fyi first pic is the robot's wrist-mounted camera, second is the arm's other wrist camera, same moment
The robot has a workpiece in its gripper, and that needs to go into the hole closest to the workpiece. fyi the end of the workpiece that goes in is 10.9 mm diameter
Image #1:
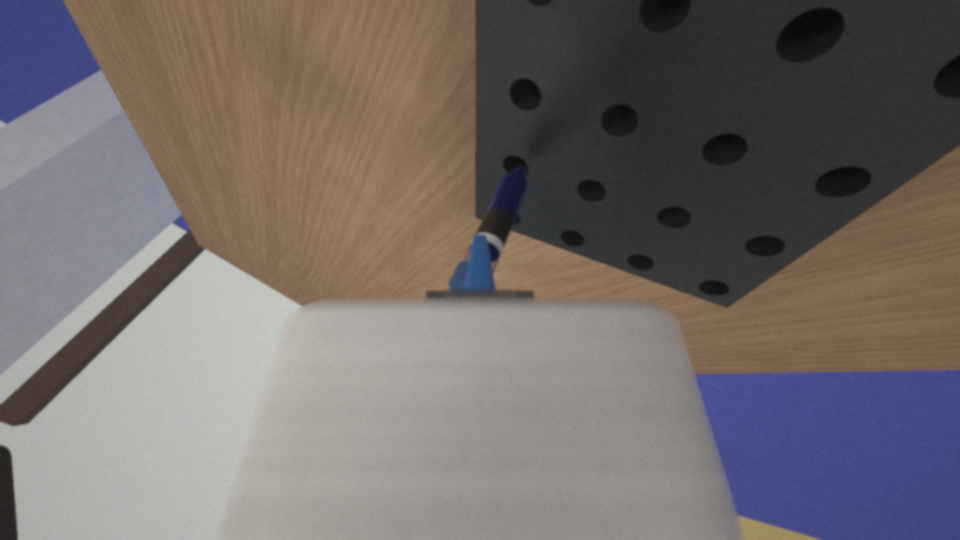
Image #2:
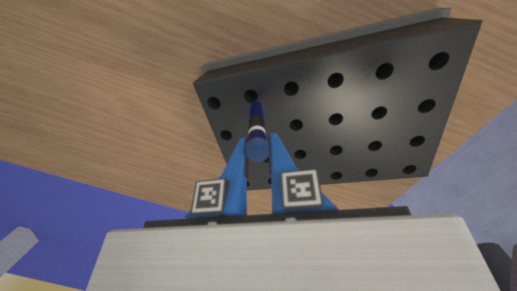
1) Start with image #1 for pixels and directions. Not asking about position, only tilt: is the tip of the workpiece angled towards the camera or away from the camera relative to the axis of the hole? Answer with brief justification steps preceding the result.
If it were straight, the workpiece would be seen about 45° from end-on
It's seen about 38° from end-on
Its tail end leans 45 - 38 = 7° towards the camera, so its tip points away from the camera
Answer: Away
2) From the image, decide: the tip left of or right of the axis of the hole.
Right
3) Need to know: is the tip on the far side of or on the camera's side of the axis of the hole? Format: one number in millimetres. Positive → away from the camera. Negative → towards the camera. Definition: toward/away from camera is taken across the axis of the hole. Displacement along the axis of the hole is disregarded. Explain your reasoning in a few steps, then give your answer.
Image #1: tip at (521, 169), hole at (515, 166)
Image #2: tip at (256, 101), hole at (250, 96)
Let g be the gap along the axis, d the offset away from image #1's camera, and s the offset to the right in image #1
s ≈ 2.5 mm
In image #1 it looks -0.3 mm out along the axis: 0.71 g + 0.7 d - 0.01 s = -0.3
In image #2 it looks 5.5 mm across the axis (right is positive): -0.95 d + 0.31 s = 5.5
Solving: g = 4.5 mm, d = -5.0 mm
Answer: -5.0
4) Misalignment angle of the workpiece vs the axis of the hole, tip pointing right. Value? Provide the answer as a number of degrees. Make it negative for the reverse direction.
-3
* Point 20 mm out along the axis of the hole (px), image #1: (498, 198)
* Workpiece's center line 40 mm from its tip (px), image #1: (491, 235)
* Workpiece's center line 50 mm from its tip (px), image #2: (257, 138)
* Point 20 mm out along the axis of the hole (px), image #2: (247, 106)
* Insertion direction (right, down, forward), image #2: [0.11, -0.58, 0.81]
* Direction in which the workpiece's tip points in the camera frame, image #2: [-0.02, -0.63, 0.78]
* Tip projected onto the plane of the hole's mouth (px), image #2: (256, 99)
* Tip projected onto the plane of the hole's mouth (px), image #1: (525, 162)
